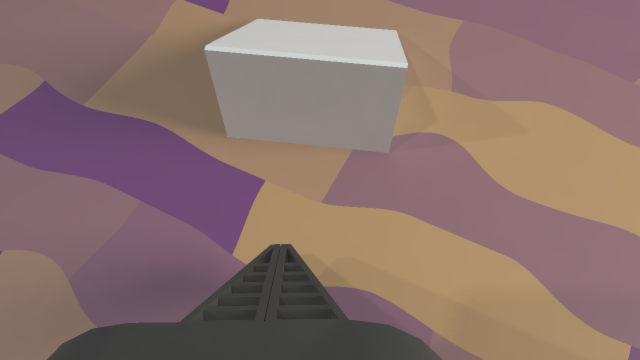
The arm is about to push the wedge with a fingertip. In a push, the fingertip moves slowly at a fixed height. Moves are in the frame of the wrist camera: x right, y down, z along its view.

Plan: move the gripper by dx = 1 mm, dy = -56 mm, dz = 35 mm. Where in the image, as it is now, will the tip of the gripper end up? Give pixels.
[291, 95]

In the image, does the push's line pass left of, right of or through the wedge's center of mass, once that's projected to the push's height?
Left of it

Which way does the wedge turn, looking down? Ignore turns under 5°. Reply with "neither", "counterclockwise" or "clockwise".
clockwise
